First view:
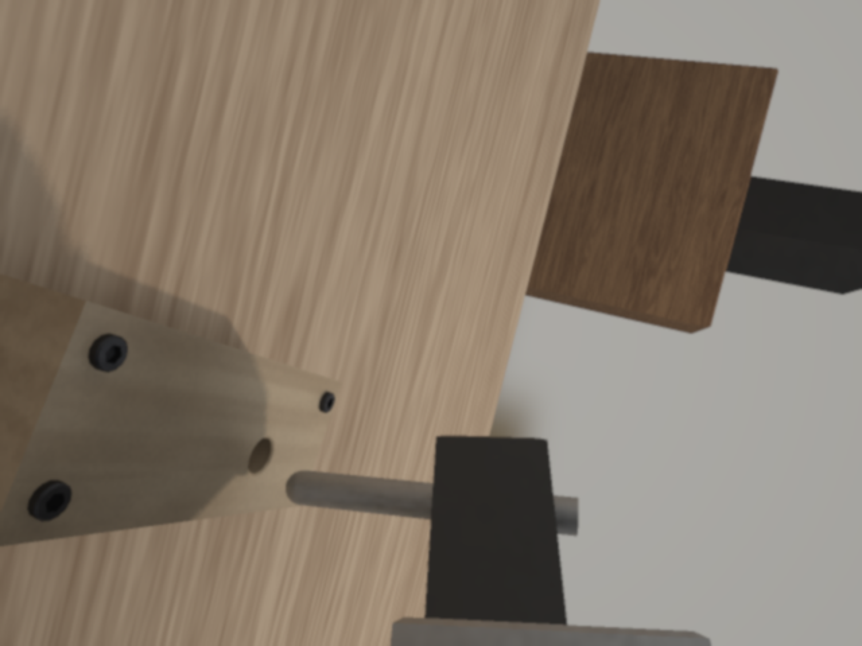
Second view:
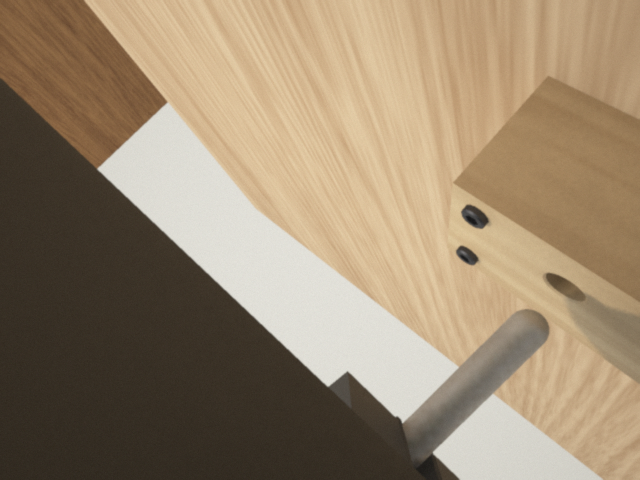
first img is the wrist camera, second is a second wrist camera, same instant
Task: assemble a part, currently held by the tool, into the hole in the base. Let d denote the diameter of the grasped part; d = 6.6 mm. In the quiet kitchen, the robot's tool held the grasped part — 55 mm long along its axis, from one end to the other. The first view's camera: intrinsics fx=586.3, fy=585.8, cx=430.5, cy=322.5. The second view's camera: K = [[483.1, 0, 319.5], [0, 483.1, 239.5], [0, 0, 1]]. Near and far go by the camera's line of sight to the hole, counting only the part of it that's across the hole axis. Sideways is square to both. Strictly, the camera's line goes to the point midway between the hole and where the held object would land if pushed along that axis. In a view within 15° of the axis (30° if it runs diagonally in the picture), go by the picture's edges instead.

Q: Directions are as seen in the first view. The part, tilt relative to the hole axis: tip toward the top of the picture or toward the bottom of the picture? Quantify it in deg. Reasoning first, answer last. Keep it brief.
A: Tip at [287, 485]
50 mm back along its center line: [549, 513]
If it were straight, that would be at [537, 584]
The difference has a component of 71.4 px toward the top of the picture
At about 6.05 px/mm, that's 71.4 / 6.05 = 11.8 mm
Its rear end leans asin(11.8 / 50) = 14° that way, so its tip points toward the bottom of the picture
So: 14 degrees down

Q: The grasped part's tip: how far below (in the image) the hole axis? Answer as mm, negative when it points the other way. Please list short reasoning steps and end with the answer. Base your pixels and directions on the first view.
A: Tip at [287, 485], hole at [261, 456]
Gap along the axis ≈ 7.4 mm
Pushed straight in, it lands at [256, 473]
Its miss has a component of 18.1 px toward the bottom of the picture
Scale that way ≈ 5.3 px/mm
Offset = 18.1 / 5.3 = 3.4 mm
So: 3.4

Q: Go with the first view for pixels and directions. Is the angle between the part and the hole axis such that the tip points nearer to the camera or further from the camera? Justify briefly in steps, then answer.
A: If it were straight, the part would be seen about 63° from end-on
It's seen about 67° from end-on
Its rear end leans 67 - 63 = 4° further from the camera, so its tip points nearer to the camera
So: Nearer
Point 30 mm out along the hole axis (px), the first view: [396, 507]
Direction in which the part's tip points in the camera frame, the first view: [-0.98, -0.05, 0.19]
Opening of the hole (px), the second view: [564, 288]
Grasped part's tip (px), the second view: [541, 315]
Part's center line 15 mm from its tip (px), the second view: [477, 378]
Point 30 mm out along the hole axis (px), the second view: [455, 424]
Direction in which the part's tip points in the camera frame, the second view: [0.68, -0.73, -0.09]
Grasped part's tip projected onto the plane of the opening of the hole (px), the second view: [568, 281]
